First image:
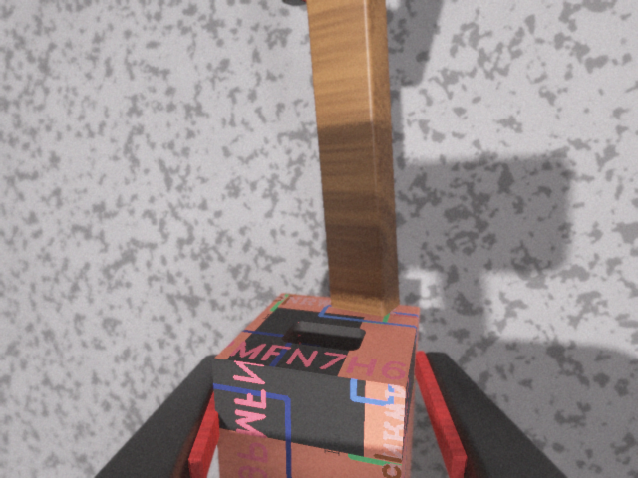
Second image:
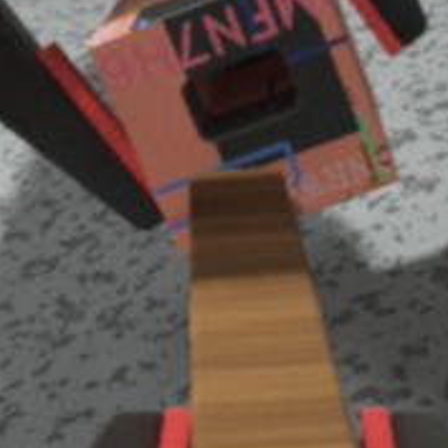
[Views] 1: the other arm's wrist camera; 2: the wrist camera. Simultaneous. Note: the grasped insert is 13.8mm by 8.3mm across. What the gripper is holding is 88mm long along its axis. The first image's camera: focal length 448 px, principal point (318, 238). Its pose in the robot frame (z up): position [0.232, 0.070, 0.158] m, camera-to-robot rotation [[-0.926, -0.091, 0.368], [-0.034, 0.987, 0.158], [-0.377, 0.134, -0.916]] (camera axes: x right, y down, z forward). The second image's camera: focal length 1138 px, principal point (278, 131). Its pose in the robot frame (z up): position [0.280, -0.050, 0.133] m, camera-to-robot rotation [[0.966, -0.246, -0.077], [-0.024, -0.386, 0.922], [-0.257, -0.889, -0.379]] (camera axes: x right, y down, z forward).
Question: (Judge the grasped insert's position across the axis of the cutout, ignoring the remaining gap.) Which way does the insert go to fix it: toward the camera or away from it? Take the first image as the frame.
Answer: Toward the camera, 12 mm.
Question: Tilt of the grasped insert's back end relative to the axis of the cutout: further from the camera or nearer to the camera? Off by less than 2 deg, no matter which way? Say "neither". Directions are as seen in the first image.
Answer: neither
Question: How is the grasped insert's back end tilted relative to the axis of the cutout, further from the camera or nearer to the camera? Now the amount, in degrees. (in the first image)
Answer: 1 deg further
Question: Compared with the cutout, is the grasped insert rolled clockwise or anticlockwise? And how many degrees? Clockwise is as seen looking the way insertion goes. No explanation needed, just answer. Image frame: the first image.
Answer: 19 deg clockwise
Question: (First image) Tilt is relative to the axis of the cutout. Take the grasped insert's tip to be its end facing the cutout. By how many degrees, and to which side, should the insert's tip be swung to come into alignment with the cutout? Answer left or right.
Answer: 5 degrees, left
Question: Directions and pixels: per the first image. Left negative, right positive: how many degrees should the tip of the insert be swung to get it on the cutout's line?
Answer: -5°
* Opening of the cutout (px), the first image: (324, 334)
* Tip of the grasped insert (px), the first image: (365, 305)
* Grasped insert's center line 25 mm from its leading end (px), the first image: (358, 195)
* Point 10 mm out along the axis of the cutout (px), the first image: (324, 288)
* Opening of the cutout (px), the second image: (240, 96)
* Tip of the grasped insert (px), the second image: (237, 196)
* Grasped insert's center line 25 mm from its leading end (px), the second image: (246, 261)
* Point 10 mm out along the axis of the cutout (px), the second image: (238, 117)
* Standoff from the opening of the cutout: 2 mm
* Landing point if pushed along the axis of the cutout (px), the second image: (237, 192)
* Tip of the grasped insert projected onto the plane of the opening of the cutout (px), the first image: (364, 312)
